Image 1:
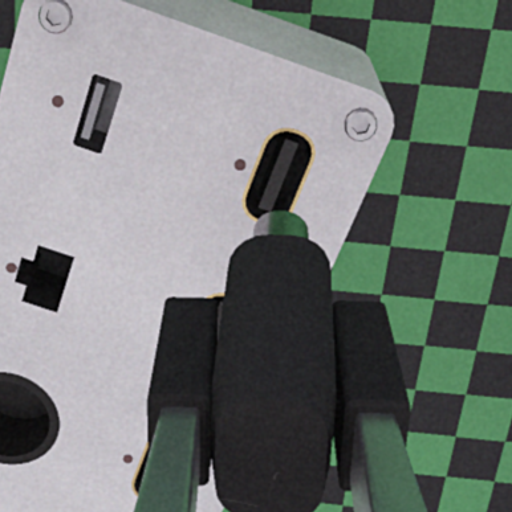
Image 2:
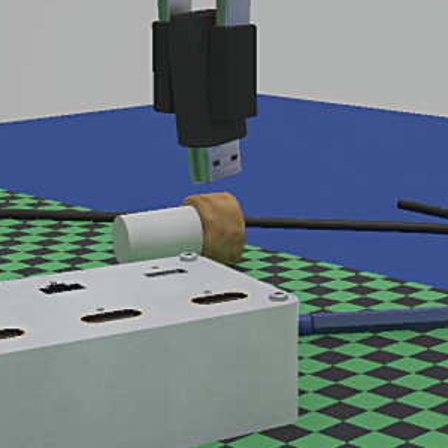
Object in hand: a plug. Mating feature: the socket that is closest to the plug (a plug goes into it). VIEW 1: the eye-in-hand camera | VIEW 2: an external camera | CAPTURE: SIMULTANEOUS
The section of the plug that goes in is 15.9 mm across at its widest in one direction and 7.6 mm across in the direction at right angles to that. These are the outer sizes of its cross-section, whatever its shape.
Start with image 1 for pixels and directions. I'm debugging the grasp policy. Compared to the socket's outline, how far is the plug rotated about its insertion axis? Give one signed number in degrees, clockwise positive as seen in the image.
-19°
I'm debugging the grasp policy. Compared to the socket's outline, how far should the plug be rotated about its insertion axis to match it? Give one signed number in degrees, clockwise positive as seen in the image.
19°
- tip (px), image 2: (216, 176)
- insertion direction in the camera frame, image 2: [-0.01, 0.99, 0.16]
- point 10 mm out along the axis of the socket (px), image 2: (219, 262)
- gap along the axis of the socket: 33.7 mm
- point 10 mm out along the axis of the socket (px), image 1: (278, 198)
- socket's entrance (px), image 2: (219, 298)
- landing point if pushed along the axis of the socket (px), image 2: (216, 298)
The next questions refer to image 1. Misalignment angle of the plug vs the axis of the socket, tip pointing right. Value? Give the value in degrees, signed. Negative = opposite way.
2
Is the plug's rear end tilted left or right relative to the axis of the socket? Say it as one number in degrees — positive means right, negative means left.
-2
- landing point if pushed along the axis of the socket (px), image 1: (276, 182)
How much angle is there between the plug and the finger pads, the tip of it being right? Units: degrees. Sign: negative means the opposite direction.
2
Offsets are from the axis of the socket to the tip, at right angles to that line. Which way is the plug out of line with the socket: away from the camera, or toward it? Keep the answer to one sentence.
It is out of line away from the camera.
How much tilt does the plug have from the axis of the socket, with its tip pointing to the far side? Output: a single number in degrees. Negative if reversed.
-5
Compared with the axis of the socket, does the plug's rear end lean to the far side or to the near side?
far side
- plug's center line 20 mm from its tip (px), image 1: (275, 340)
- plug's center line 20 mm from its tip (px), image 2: (209, 102)
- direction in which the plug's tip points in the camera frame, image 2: [0.07, 0.97, 0.22]
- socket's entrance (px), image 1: (278, 177)
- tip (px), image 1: (279, 262)
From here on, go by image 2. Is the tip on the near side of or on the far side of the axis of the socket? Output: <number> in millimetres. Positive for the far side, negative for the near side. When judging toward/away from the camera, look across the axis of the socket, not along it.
-0.5
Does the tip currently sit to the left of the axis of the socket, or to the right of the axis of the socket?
left
